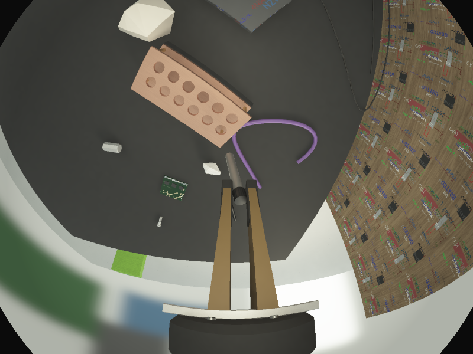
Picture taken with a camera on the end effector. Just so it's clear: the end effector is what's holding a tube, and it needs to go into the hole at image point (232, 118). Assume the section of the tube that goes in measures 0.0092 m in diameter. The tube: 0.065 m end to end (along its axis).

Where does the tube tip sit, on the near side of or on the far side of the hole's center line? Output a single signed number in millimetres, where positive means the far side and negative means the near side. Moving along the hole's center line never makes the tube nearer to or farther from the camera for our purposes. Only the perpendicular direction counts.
+34.0

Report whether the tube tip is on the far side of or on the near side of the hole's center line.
Far side
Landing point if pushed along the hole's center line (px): [231, 143]
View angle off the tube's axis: 36.1 deg
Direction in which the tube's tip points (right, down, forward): [-0.18, -0.67, 0.72]

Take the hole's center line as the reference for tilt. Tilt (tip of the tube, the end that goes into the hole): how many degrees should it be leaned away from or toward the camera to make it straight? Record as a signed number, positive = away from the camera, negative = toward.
-5.6°

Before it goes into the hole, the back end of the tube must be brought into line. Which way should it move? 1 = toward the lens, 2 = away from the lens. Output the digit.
2
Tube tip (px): [229, 155]

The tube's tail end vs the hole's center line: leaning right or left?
Right
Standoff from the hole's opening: 23.3 mm
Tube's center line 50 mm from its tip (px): [237, 187]
